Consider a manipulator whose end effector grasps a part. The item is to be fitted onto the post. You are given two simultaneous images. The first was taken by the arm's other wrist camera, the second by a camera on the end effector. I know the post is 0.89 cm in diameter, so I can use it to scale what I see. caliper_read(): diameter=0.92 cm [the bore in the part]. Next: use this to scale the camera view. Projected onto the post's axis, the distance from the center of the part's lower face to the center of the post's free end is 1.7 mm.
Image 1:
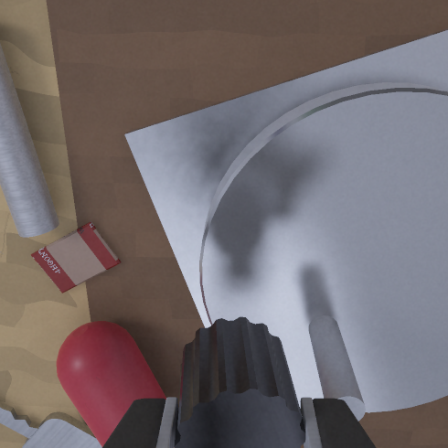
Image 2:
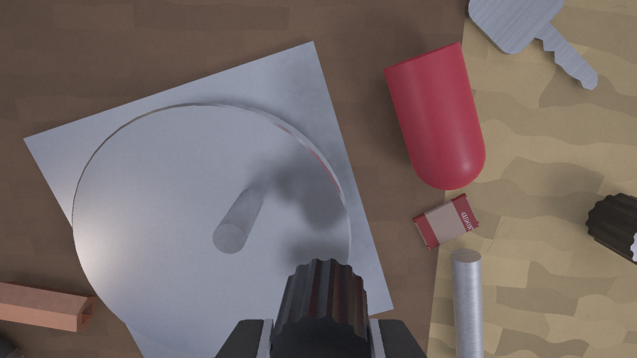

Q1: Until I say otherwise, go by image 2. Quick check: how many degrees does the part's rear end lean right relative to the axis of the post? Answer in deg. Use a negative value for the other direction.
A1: -3
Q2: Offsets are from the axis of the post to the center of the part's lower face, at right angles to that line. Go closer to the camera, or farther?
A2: Closer.
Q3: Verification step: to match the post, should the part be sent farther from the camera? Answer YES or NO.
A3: NO
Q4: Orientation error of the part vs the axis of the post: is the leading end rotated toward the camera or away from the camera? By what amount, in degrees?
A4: Toward, 5°
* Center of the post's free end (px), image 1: [346, 411]
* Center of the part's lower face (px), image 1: [233, 362]
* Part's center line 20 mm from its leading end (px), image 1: [240, 435]
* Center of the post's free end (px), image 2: [228, 239]
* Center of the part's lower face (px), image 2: [325, 293]
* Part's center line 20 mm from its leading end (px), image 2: [319, 350]
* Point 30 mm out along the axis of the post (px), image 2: [188, 309]
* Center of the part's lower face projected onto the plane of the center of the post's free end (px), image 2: [325, 289]
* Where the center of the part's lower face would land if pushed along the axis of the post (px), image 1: [233, 356]
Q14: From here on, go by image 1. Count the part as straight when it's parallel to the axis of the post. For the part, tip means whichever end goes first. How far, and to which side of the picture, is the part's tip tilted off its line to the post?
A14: 5° to the left
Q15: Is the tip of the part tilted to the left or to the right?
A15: The tip is tilted to the left.
